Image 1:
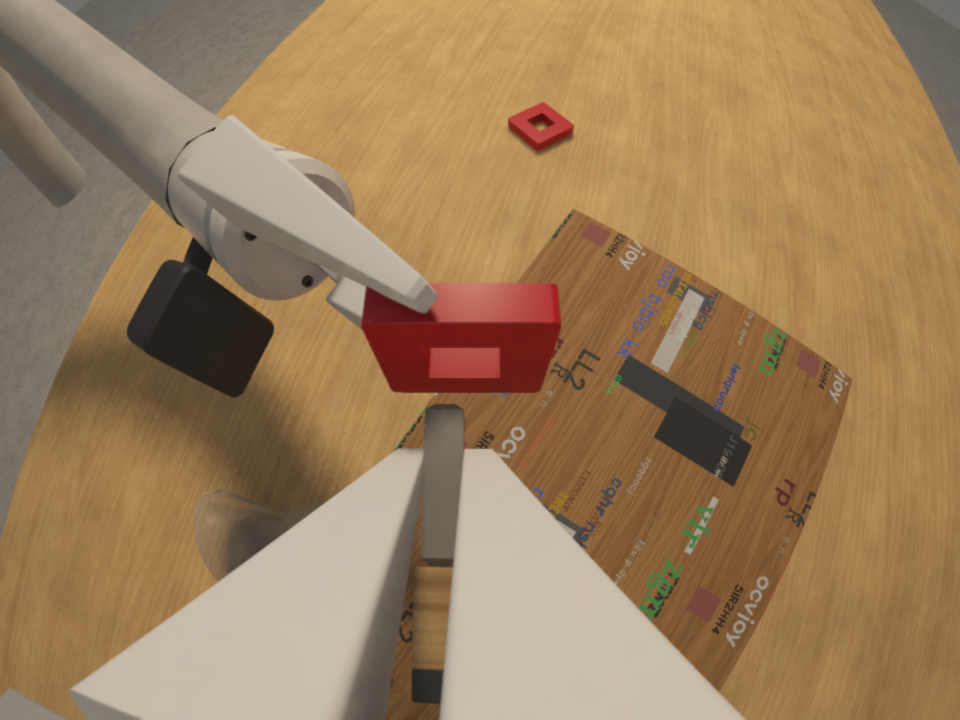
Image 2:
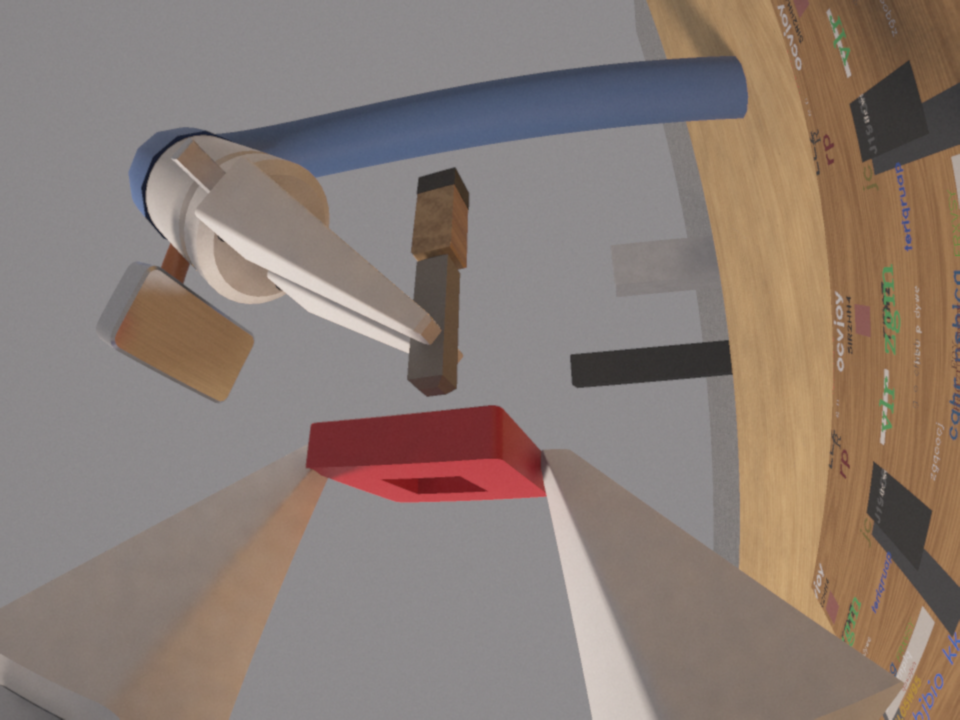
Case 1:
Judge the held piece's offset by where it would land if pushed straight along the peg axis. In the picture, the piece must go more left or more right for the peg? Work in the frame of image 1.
More left

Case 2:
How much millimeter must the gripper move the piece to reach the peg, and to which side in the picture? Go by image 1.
4 mm to the left

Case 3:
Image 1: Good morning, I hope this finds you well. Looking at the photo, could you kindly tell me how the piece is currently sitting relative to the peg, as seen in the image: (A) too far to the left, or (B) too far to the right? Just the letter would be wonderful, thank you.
B
